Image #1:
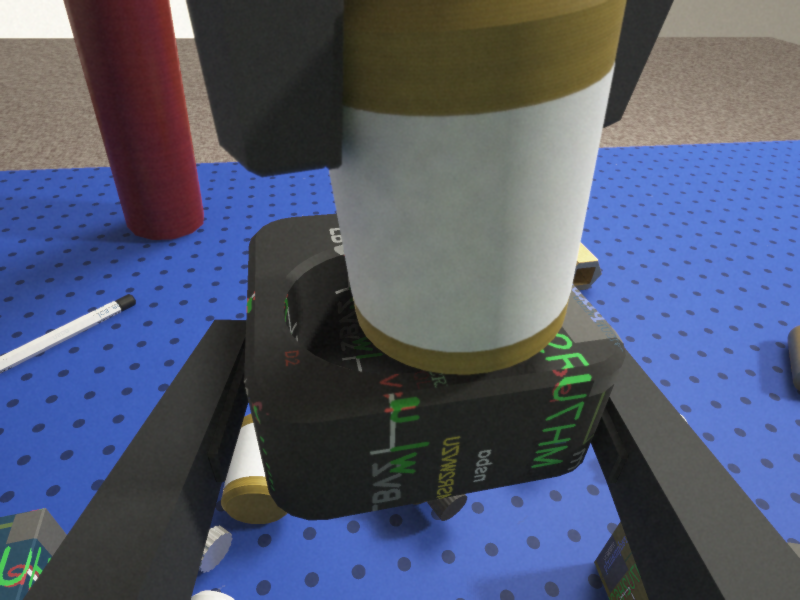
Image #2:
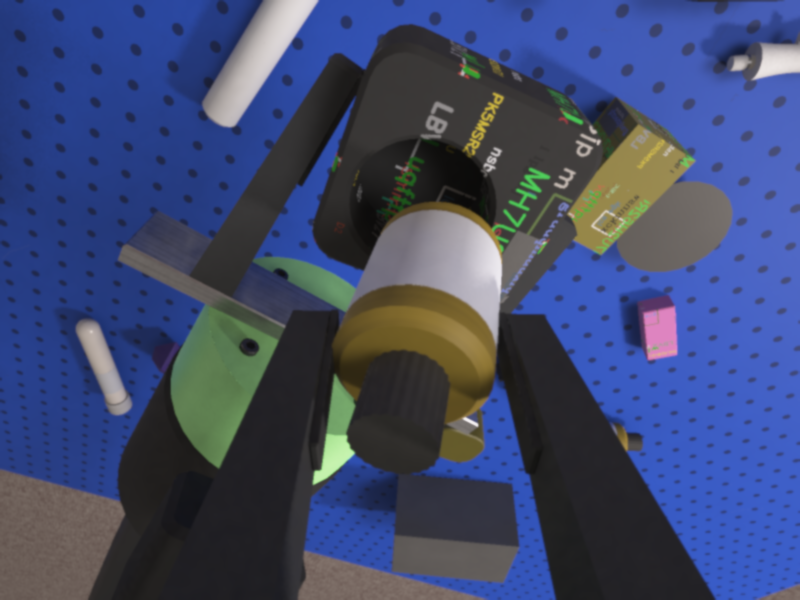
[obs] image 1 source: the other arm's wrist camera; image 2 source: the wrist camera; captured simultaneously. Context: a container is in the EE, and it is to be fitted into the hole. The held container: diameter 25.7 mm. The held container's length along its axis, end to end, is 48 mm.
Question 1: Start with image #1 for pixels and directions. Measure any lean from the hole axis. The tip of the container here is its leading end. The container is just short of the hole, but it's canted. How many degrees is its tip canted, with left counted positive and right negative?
-6°

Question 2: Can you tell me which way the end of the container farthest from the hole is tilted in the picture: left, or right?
Left

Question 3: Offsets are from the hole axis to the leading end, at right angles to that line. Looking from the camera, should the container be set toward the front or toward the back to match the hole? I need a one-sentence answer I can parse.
It should be set toward the back.

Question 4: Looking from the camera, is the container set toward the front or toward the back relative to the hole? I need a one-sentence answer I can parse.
It is set toward the front.

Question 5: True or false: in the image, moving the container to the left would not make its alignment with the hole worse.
True

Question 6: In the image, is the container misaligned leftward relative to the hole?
No

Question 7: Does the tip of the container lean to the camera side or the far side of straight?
It leans to the far side, by 5°.
